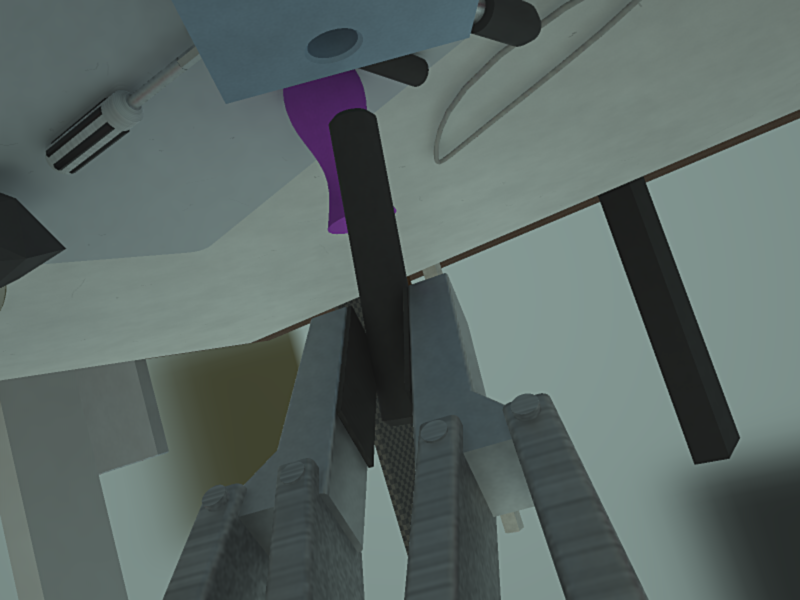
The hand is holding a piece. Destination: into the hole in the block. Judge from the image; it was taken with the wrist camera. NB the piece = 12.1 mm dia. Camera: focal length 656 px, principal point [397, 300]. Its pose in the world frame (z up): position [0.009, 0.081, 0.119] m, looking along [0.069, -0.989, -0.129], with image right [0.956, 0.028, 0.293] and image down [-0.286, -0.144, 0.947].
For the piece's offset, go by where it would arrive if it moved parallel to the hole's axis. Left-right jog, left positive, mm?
-0.9 mm
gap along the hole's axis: 18.7 mm
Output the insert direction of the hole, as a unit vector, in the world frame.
[0.00, 0.00, -1.00]
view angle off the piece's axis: 68 deg
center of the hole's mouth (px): [333, 46]
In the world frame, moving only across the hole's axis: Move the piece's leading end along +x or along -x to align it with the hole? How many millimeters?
+x, 0.9 mm
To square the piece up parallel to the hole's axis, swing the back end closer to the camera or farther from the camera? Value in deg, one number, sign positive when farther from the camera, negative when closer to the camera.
-1
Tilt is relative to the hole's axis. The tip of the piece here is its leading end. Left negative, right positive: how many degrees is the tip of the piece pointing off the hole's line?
7°
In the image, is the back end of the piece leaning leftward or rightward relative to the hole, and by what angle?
Leftward, 7°
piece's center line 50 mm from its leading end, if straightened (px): [411, 307]
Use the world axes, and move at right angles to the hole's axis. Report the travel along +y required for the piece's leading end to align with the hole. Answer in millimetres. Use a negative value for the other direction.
0.2
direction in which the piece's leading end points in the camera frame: [-0.18, -0.98, 0.11]
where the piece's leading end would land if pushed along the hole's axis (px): [330, 48]
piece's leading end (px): [351, 116]
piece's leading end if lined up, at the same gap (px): [355, 114]
